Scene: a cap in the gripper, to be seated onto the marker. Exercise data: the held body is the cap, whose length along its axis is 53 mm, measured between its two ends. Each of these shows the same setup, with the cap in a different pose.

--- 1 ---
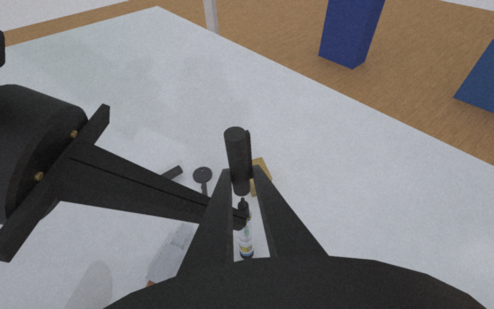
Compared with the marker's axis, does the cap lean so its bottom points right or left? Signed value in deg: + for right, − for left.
2
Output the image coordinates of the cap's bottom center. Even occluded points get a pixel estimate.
(241, 189)
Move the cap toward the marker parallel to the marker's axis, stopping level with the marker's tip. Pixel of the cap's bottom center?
(242, 200)

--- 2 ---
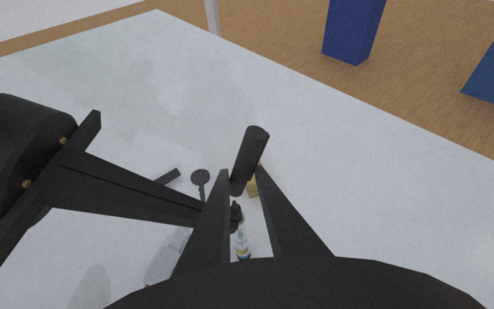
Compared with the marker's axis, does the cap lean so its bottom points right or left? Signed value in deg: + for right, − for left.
-19
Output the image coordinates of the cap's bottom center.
(234, 190)
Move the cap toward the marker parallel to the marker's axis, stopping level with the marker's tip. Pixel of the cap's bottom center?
(236, 202)

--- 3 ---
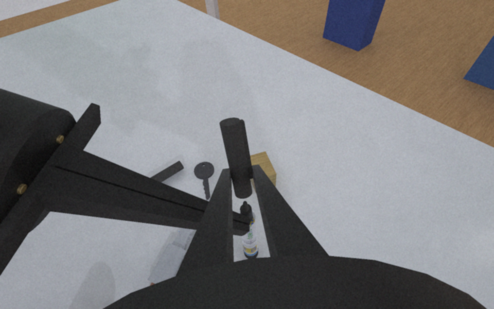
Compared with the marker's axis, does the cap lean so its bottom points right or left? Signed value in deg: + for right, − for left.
3
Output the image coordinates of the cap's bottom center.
(243, 193)
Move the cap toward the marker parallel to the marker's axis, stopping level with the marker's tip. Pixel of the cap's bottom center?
(244, 199)

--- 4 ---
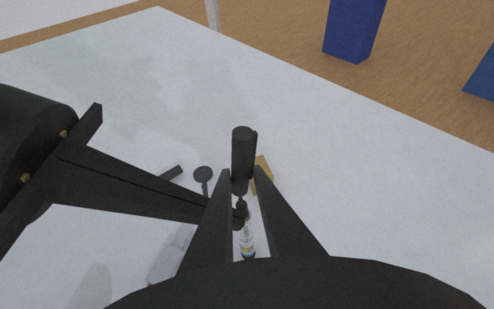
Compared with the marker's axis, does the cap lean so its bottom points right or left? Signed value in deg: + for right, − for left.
-7
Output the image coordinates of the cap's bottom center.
(239, 189)
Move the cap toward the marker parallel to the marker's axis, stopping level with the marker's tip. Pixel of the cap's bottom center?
(240, 195)

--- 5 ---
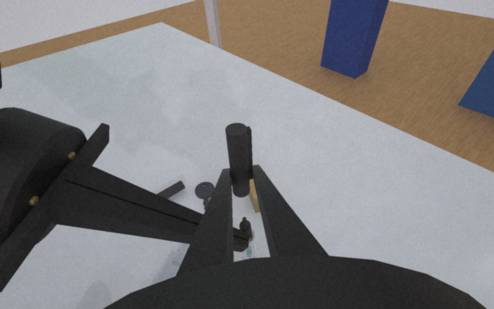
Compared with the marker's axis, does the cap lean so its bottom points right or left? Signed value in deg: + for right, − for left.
-1
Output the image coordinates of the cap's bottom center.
(241, 190)
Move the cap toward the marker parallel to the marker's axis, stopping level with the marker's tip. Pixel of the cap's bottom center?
(243, 206)
